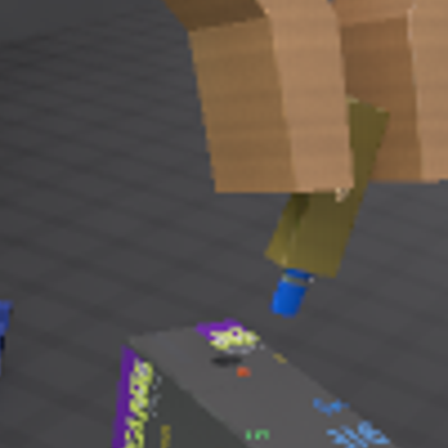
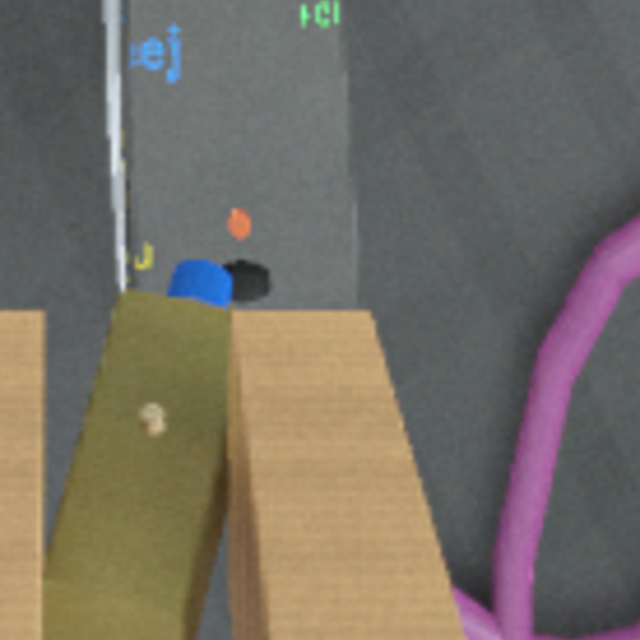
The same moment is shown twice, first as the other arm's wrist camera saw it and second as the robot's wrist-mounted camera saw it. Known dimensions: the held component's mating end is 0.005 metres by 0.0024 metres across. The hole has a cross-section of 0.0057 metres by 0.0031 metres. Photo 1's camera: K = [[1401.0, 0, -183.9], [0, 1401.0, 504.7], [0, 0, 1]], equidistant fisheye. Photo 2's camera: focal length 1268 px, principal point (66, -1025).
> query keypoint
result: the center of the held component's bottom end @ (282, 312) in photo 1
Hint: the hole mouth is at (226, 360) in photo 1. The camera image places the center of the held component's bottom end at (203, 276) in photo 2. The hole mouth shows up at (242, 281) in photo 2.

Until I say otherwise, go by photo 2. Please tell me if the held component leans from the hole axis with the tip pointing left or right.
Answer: right
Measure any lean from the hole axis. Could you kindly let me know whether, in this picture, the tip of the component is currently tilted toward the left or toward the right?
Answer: The tip is tilted toward the right.
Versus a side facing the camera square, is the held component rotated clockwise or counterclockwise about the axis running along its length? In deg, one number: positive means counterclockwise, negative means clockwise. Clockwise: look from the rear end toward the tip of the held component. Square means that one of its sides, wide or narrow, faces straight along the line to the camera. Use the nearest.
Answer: 19
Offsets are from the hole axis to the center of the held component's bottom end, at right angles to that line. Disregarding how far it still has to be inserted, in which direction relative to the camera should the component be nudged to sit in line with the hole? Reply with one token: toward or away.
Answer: away
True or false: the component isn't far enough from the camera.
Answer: True
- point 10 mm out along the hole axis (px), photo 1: (235, 302)
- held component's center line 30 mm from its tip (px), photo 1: (353, 125)
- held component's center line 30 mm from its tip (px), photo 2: (122, 586)
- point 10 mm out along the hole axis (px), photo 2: (258, 362)
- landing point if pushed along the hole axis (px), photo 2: (191, 200)
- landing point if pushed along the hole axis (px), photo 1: (272, 374)
